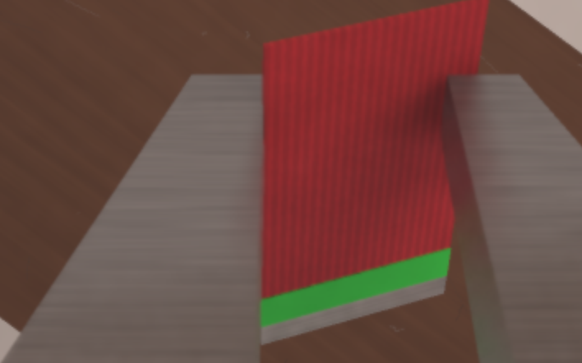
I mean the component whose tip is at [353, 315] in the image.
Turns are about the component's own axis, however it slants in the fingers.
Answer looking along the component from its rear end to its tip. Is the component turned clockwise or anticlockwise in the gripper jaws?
anticlockwise
